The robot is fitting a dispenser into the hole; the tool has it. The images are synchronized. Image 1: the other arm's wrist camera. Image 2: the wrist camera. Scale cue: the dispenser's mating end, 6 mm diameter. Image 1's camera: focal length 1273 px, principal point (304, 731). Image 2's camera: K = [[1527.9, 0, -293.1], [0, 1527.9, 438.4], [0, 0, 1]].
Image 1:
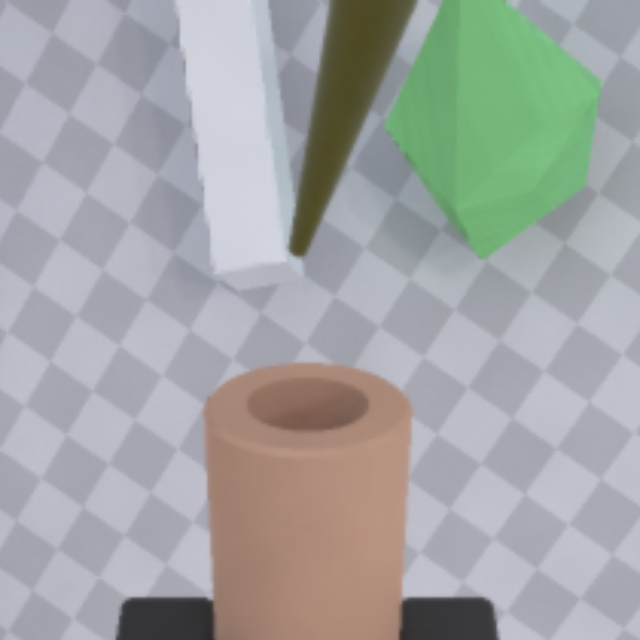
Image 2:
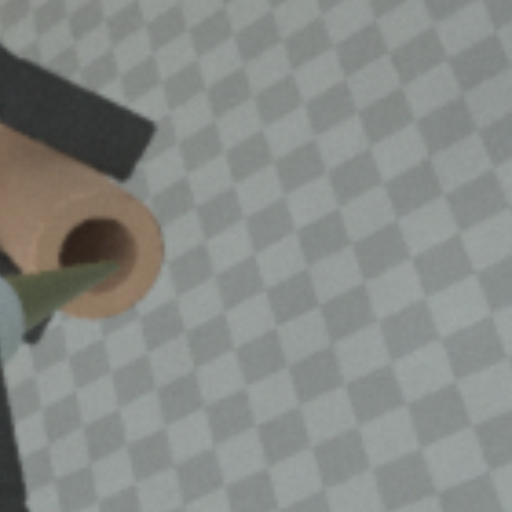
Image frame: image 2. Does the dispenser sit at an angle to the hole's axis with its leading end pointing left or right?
right
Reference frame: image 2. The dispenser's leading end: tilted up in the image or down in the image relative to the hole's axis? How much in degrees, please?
1.9 deg down
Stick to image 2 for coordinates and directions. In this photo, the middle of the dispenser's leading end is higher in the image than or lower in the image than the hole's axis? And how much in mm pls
1.1 mm higher
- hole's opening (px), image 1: (307, 403)
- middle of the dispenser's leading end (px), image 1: (298, 249)
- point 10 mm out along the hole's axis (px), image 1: (308, 249)
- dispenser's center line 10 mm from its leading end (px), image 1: (336, 121)
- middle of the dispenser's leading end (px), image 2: (113, 266)
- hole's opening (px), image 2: (98, 255)
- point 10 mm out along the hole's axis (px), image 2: (121, 276)
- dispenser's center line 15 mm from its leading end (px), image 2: (52, 289)
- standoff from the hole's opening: 10.5 mm
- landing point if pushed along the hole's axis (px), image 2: (89, 244)
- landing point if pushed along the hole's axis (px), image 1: (298, 412)
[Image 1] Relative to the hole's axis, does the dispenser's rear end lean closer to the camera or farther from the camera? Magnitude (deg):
31.8 deg closer
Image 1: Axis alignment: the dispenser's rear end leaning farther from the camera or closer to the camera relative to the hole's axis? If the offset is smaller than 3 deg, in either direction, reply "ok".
closer
